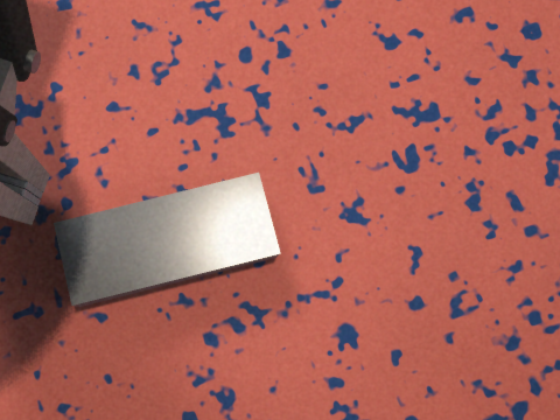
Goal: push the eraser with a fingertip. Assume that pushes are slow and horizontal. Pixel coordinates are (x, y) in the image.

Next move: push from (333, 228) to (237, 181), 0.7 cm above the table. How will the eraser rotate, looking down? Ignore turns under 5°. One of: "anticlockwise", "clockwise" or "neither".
anticlockwise
